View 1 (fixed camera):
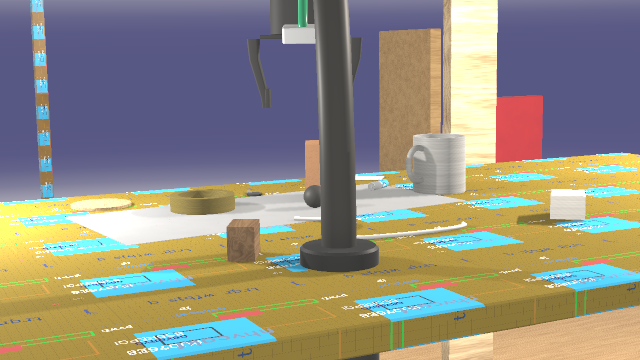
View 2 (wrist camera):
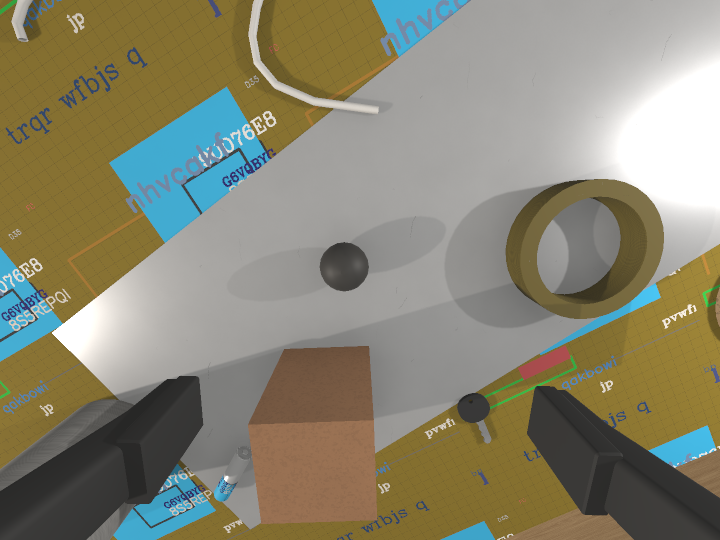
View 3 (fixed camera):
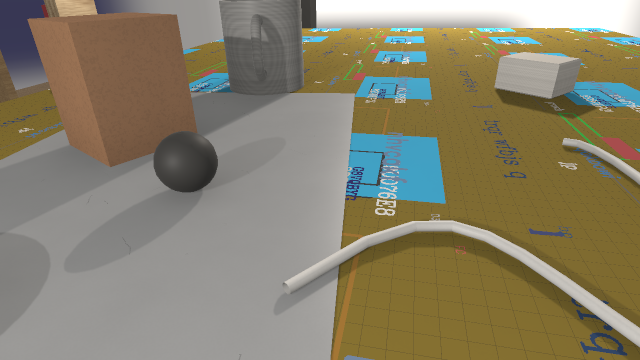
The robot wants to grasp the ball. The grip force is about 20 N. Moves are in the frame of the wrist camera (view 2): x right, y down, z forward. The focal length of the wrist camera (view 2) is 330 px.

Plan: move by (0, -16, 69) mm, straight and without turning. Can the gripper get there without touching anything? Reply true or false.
true

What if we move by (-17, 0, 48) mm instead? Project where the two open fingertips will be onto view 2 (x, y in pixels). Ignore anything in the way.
(215, 361) and (443, 367)

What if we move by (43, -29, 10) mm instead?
(335, 310) and (635, 319)
